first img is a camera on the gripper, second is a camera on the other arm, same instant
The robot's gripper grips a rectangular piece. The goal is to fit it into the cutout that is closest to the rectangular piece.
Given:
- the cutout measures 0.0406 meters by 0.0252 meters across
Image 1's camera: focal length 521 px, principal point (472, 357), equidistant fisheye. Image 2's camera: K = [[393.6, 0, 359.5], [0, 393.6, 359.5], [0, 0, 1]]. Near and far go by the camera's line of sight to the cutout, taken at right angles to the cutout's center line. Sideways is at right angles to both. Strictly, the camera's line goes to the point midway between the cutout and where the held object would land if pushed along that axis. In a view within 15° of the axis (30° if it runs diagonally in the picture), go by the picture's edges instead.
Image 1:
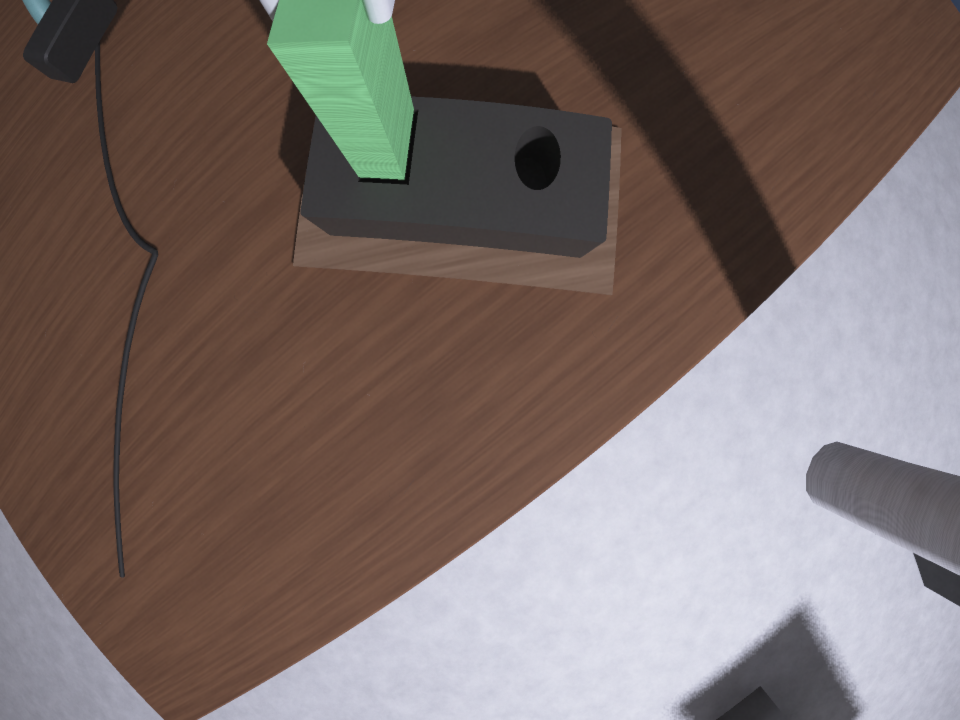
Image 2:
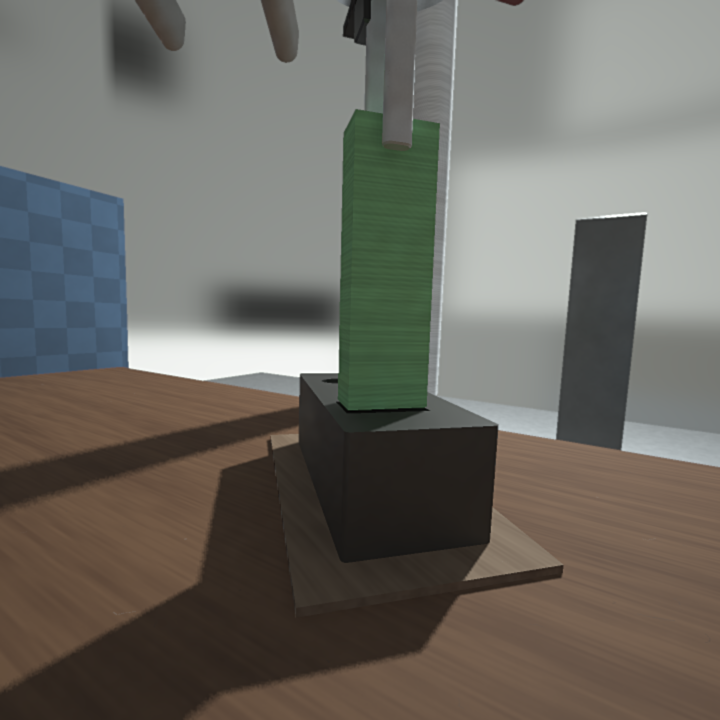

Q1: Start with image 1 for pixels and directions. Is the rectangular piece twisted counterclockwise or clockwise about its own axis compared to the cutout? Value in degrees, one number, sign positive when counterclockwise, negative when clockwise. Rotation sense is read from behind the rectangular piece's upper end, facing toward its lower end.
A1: 0
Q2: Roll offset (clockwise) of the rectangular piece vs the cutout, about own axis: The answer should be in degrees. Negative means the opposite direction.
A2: 0
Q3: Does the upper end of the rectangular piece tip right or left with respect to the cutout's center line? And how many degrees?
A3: 0 degrees
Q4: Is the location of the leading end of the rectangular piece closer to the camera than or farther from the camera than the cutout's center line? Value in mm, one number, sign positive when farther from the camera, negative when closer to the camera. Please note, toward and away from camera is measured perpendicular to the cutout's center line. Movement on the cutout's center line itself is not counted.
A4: +1.0
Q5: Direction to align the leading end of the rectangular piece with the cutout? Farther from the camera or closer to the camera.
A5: closer
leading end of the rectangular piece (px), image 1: (386, 142)
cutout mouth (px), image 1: (388, 144)
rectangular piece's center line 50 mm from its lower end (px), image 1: (368, 98)
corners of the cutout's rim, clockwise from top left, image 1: (369, 107), (418, 109), (408, 184), (358, 182)
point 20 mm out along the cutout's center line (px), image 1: (382, 129)
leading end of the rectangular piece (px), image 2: (380, 403)
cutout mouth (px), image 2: (381, 406)
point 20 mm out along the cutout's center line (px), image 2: (383, 365)
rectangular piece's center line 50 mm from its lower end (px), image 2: (384, 298)
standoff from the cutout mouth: 1.6 mm
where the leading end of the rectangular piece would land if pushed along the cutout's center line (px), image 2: (380, 406)
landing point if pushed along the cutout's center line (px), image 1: (386, 143)
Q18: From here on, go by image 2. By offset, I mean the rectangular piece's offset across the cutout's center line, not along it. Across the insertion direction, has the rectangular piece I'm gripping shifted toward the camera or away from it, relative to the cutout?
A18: It has shifted toward the camera.
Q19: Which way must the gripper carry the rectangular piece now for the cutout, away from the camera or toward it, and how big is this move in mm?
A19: Away from the camera, 1.0 mm.
